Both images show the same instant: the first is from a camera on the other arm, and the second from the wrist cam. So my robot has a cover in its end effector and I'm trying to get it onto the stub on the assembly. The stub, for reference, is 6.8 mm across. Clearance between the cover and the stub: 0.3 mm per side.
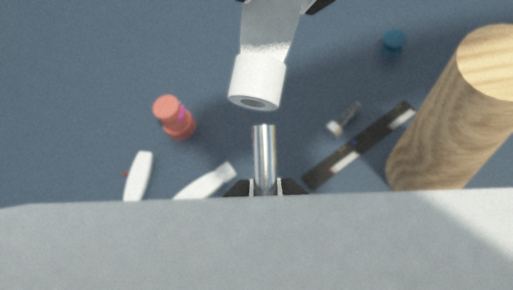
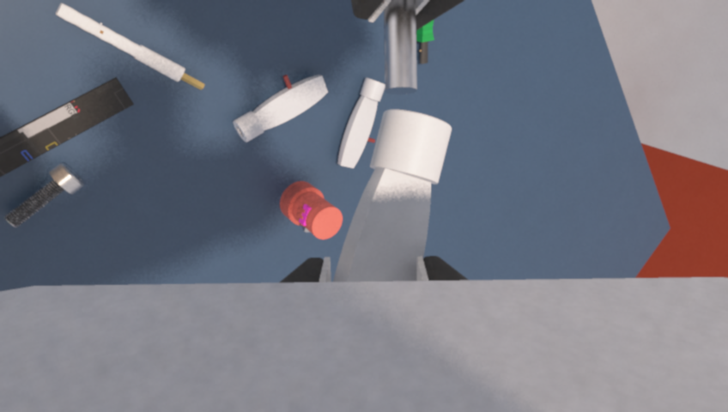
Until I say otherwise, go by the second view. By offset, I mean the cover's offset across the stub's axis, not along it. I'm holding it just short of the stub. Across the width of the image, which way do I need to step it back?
To the left.
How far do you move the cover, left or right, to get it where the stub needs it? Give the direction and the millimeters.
3 mm left
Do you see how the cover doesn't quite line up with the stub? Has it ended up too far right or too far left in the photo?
It's ended up too far right.
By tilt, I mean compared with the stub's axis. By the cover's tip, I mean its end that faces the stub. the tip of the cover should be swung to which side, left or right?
left
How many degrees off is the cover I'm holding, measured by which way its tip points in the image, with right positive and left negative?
15°
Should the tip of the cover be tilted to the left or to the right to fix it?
The tip should be tilted to the left.
